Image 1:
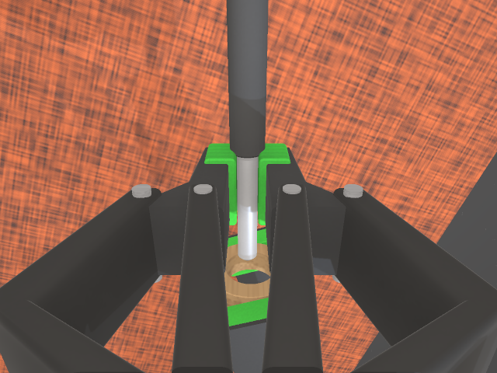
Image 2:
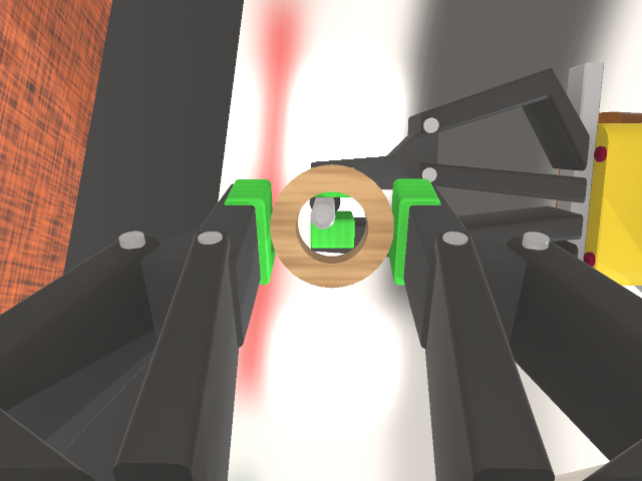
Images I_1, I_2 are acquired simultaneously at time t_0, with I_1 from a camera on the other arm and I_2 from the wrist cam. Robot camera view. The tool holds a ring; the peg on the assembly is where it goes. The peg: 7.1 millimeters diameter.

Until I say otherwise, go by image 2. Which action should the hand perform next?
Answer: It's lined up and straight, so slide it straight on.
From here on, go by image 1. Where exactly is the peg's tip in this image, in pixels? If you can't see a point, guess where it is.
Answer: [247, 257]
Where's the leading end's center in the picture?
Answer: [250, 267]
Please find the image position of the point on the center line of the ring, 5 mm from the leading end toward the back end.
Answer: [250, 277]
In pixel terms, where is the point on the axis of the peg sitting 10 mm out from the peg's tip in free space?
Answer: [247, 278]
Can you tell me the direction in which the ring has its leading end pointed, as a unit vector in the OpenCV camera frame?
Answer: [0.00, -0.89, -0.45]
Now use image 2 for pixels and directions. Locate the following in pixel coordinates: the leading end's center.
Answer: [331, 223]
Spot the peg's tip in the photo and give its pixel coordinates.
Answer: [322, 217]
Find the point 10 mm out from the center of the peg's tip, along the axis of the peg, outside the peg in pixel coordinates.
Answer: [321, 222]
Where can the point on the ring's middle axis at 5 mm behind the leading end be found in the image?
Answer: [331, 225]
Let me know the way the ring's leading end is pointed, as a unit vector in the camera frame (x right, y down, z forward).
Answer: [0.03, -0.19, 0.98]
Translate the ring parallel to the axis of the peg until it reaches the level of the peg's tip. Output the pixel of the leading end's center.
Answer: [331, 221]
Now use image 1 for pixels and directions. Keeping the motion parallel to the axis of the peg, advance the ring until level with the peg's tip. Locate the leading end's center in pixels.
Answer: [250, 261]
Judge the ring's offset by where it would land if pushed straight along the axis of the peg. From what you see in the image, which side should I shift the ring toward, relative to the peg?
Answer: The left
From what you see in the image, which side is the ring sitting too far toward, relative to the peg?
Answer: The right
